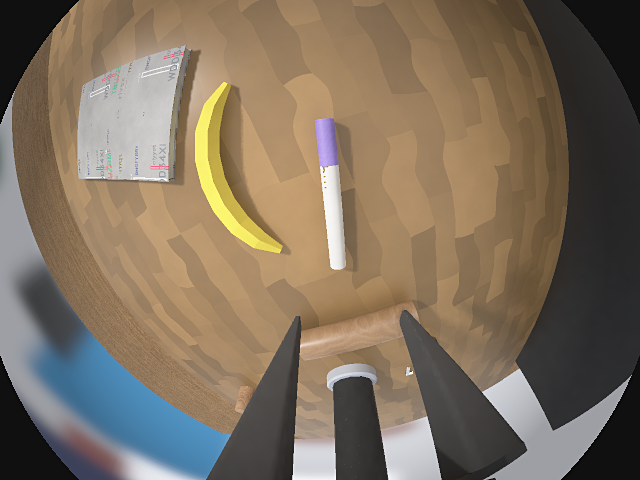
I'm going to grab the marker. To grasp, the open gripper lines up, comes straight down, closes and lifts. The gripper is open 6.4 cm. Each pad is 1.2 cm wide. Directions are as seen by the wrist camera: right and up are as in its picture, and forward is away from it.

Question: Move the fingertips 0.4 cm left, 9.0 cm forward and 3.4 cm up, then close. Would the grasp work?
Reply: Yes
